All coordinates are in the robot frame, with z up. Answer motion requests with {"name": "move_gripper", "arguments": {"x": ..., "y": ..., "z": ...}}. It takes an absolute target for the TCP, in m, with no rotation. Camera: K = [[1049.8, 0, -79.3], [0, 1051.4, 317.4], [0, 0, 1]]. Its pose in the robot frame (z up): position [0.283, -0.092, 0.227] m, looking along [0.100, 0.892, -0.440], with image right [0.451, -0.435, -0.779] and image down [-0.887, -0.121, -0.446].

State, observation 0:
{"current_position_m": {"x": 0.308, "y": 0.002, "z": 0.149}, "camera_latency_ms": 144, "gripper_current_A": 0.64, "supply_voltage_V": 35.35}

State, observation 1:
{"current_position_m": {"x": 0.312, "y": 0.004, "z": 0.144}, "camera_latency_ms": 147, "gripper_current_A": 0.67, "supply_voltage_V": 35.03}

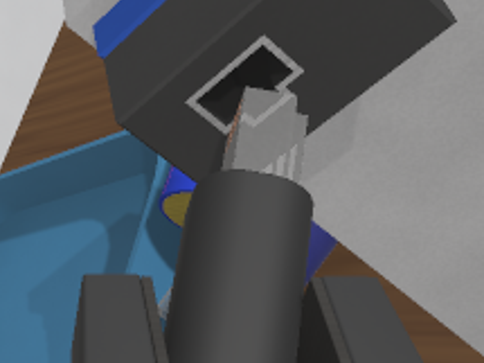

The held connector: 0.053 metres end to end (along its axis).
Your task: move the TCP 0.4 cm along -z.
{"name": "move_gripper", "arguments": {"x": 0.312, "y": 0.004, "z": 0.140}}
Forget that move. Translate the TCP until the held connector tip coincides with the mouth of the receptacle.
{"name": "move_gripper", "arguments": {"x": 0.318, "y": 0.011, "z": 0.144}}
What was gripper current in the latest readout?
0.67 A
